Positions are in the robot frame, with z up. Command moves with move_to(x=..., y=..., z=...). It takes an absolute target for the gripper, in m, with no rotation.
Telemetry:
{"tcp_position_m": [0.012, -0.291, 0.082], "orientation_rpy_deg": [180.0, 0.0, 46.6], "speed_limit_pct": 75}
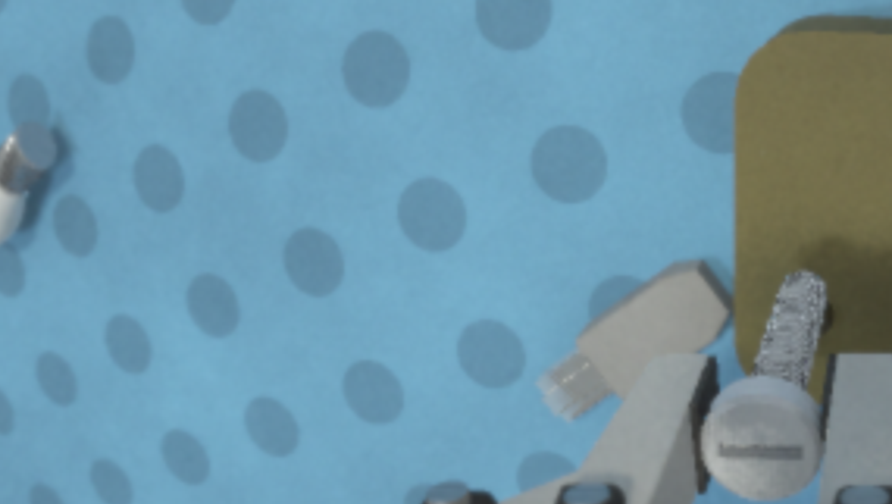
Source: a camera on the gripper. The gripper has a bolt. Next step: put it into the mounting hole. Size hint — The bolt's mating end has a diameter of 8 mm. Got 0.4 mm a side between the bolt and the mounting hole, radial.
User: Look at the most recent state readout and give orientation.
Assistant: [180.0, 0.0, 46.6]
